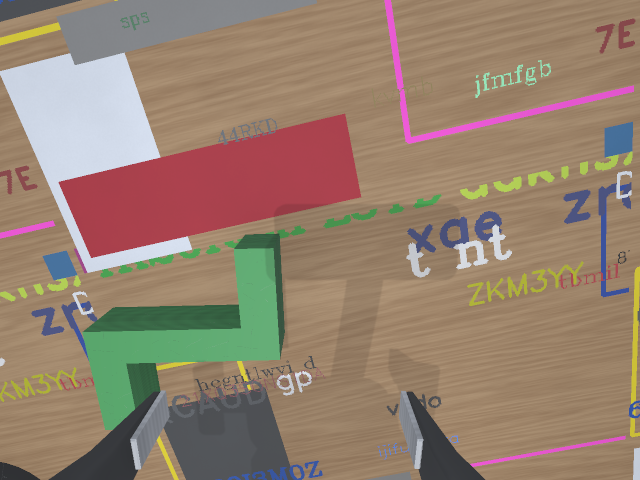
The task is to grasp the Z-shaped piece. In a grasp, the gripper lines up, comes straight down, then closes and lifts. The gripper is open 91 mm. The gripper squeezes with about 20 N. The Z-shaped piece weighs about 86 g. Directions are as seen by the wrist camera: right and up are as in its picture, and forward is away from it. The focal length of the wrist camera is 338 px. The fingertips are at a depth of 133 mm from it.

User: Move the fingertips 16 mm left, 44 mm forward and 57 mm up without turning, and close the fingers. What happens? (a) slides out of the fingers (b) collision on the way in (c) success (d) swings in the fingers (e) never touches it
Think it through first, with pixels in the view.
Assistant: Open fingertips: [175, 252] and [350, 253]
Their height above the table: 12 mm
Way in: clear.
The fingers overlap it by 15 mm from their tips.
Width at the pads: 18 mm
Once gripped, the pads press on it head-on.
Weight: about 86 g
Center of mass: [192, 332], 60 mm horizontally from the middle of where it's gripped
The pads can hold that.
Answer: c
